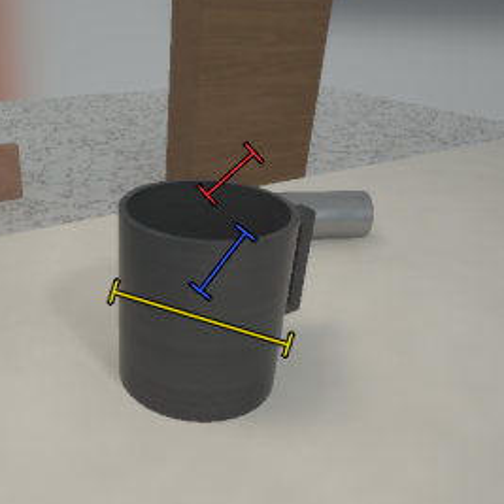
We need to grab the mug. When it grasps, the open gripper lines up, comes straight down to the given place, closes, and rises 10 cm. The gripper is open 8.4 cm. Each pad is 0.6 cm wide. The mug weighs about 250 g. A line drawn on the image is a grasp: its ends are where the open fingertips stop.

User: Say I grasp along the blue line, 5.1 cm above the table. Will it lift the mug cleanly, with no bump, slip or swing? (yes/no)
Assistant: yes
